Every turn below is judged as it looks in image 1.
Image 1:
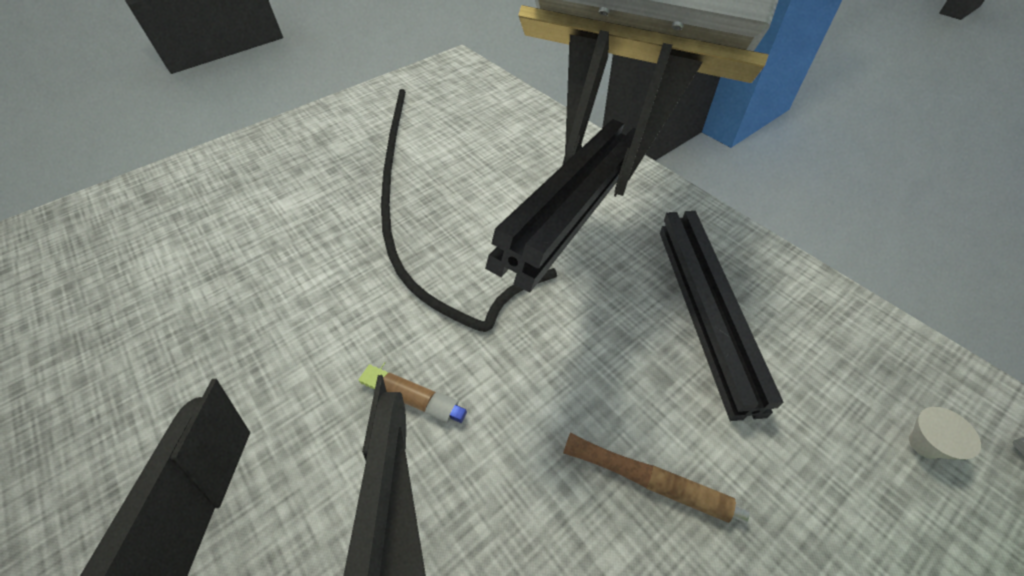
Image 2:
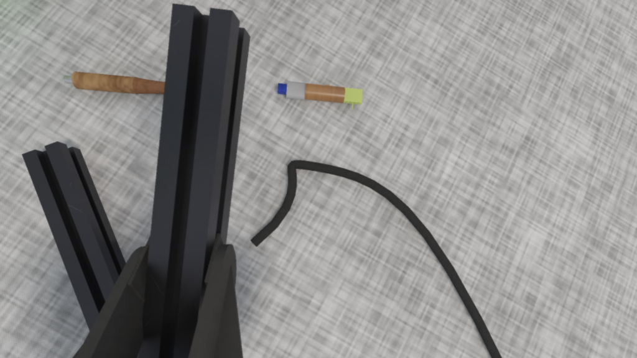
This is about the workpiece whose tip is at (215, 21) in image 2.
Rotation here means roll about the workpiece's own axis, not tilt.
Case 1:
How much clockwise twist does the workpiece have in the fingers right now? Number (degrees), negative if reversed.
6.9

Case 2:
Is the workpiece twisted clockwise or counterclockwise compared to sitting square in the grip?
clockwise
